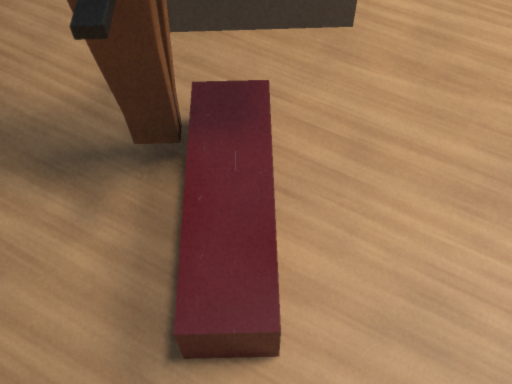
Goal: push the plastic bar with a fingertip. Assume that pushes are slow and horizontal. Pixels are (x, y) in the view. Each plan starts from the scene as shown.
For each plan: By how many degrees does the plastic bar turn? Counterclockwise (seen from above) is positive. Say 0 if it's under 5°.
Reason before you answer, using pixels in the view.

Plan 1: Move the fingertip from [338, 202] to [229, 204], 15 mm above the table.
Center of mass: [230, 204]
The line of the push goes through the center of mass.
That leaves almost no lever to turn it.
Answer: 0

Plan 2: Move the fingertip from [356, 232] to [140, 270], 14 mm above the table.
Center of mass: [230, 204]
Looking along the push, its line passes 26 mm left of the center of mass.
Pushing on the left turns it clockwise.
Answer: -50

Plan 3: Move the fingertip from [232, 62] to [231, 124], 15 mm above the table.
Center of mass: [230, 204]
The line of the push goes through the center of mass.
That leaves almost no lever to turn it.
Answer: 0
